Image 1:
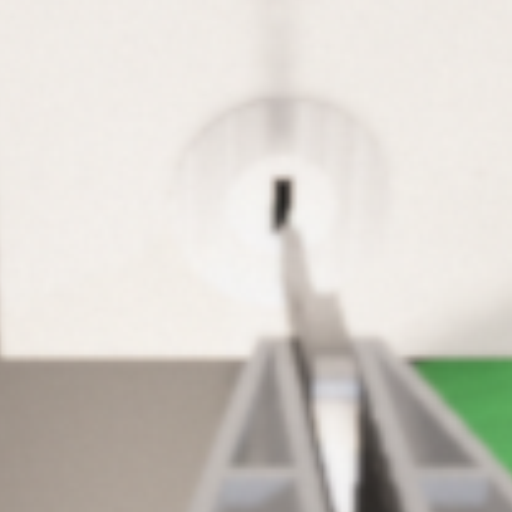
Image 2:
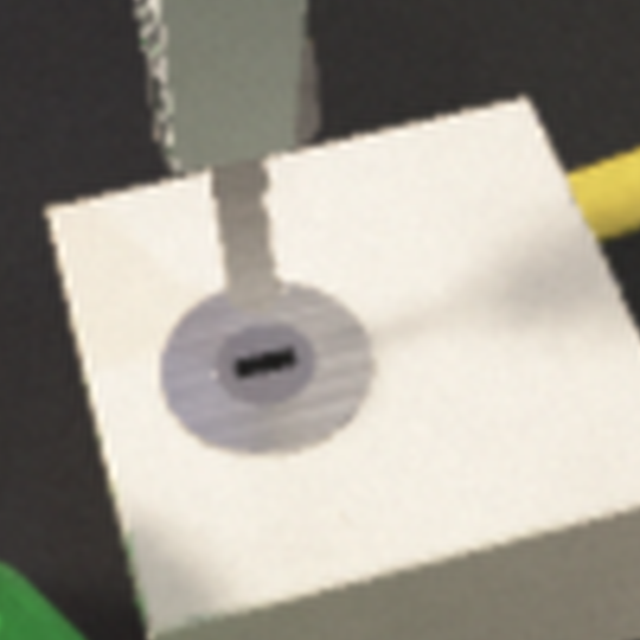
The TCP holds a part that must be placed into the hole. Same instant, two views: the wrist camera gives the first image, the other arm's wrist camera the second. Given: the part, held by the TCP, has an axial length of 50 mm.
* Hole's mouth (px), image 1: x=281, y=205
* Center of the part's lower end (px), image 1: x=288, y=242
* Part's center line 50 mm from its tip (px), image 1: x=332, y=457
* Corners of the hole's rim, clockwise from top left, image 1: x=270, y=175, x=295, y=175, x=293, y=235, x=268, y=235
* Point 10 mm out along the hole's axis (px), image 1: x=288, y=235
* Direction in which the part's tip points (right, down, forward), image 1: [0.01, -0.42, 0.91]
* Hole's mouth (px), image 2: x=265, y=363
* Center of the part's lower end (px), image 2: x=259, y=305
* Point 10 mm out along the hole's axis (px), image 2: x=260, y=318
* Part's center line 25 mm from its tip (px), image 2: x=244, y=181
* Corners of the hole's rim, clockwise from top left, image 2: x=231, y=361, x=293, y=346, x=299, y=365, x=237, y=380
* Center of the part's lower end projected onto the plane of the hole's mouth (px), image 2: x=266, y=362
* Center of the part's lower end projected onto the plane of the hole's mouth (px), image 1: x=280, y=204
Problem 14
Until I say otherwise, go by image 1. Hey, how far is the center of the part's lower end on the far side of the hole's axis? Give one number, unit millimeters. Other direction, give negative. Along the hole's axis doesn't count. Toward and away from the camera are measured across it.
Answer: -0.2
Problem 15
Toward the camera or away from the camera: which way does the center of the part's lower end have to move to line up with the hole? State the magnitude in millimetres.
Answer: Away, 0.2 mm
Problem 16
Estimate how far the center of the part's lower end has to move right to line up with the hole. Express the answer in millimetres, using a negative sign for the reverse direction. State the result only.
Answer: 0.1
